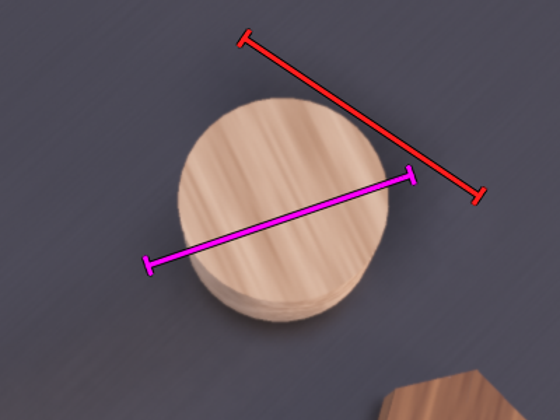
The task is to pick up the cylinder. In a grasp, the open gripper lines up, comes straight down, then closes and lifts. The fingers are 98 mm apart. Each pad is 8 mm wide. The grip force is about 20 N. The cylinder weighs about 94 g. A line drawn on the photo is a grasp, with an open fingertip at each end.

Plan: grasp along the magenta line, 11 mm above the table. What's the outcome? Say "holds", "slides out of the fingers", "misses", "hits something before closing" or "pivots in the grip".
holds
